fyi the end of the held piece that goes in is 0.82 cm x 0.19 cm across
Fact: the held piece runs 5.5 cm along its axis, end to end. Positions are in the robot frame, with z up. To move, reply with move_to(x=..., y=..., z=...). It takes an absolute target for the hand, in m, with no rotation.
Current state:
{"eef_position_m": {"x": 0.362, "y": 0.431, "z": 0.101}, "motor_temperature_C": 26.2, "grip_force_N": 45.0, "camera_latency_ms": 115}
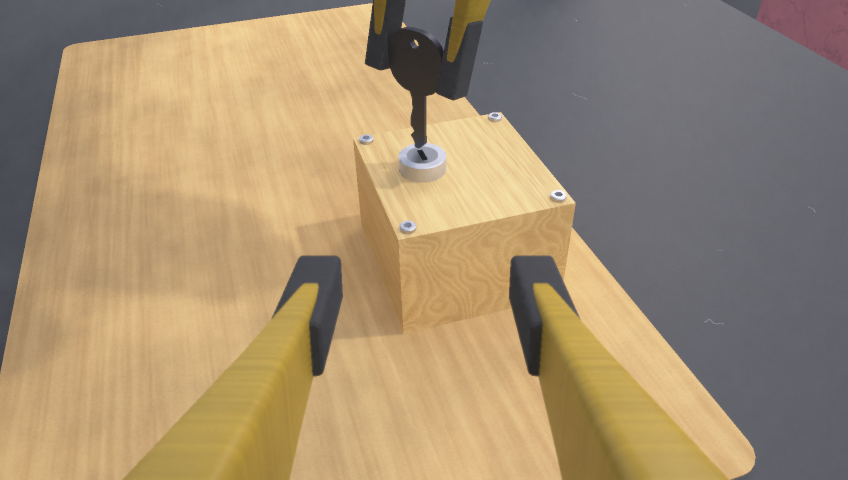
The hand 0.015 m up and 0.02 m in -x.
move_to(x=0.342, y=0.431, z=0.116)
